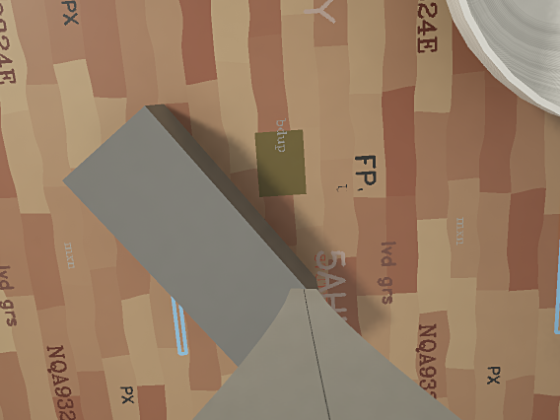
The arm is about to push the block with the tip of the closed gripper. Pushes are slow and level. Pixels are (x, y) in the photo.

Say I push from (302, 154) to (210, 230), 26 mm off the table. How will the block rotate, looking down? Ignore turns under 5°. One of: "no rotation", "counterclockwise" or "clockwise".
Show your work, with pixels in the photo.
In the photo, it goes mostly left.
The center of mass is at (201, 234).
The push's line passes through the center of mass.
Pushing left, through the center of mass, slides it with almost no turn.
Answer: no rotation
